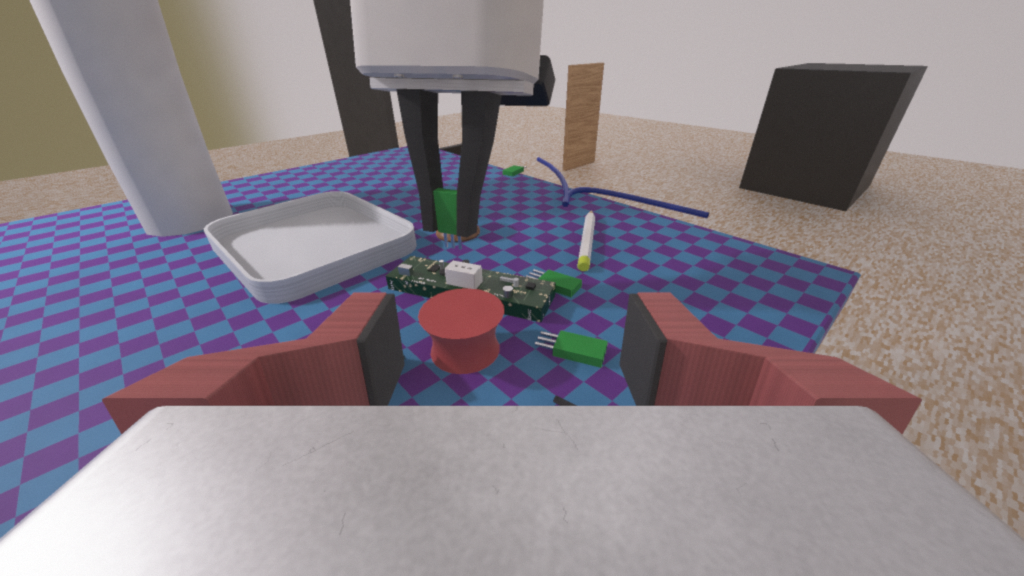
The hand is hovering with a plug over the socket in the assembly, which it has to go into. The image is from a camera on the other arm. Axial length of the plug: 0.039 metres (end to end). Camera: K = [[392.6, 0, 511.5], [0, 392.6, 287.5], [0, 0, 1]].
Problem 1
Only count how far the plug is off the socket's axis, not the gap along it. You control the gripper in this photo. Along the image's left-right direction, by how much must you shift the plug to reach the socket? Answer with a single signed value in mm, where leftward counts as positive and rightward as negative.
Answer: -5.1 mm
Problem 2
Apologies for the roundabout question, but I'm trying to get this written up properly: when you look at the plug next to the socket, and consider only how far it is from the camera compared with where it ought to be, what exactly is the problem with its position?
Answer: It's too far from the camera
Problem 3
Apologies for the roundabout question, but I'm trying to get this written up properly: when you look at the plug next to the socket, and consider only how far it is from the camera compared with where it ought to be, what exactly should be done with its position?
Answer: Move it closer to the camera
